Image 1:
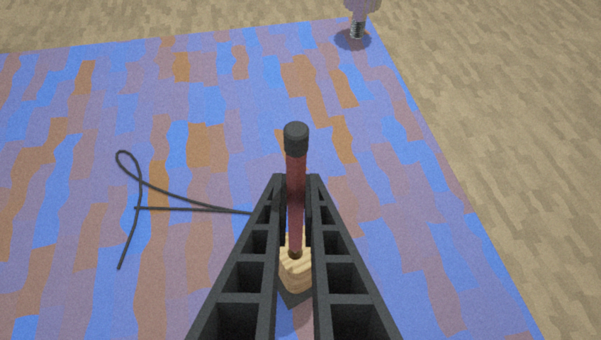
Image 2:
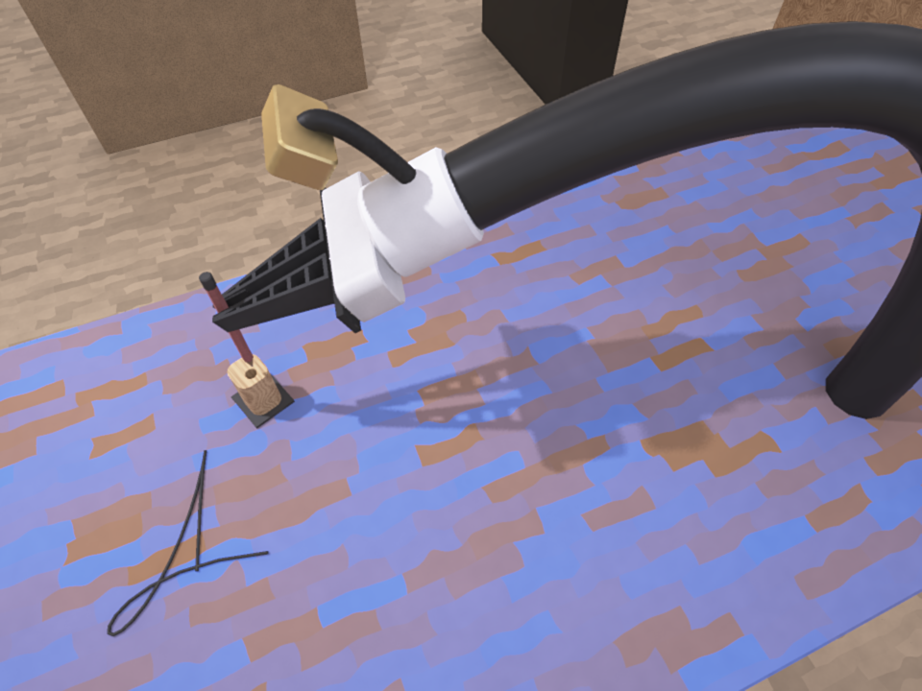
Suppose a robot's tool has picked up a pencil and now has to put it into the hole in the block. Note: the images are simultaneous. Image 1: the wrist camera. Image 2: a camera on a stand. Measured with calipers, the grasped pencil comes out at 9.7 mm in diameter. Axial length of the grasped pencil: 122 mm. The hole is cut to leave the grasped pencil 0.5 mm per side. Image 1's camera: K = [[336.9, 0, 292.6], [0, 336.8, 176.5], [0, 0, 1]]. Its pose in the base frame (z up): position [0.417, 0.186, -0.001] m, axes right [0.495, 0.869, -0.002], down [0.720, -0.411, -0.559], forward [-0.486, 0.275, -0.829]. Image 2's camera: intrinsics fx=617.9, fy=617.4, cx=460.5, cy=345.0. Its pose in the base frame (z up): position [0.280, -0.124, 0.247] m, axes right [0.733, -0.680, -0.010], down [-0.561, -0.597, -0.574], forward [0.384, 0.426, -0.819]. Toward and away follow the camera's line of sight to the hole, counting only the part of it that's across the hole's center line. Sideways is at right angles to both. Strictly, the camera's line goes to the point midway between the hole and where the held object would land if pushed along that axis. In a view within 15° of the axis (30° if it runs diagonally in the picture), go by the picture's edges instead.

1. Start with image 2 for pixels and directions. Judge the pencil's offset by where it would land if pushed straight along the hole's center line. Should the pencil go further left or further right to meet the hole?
left

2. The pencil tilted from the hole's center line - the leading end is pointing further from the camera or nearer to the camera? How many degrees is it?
0°
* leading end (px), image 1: (295, 252)
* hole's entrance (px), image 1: (295, 252)
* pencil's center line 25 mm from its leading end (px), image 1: (295, 237)
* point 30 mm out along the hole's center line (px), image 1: (295, 234)
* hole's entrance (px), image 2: (251, 373)
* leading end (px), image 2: (252, 366)
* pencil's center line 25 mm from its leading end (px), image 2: (244, 350)
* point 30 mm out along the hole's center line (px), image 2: (241, 355)
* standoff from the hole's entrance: 10.7 mm
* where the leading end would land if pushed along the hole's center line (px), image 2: (255, 372)
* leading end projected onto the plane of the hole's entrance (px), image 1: (295, 258)
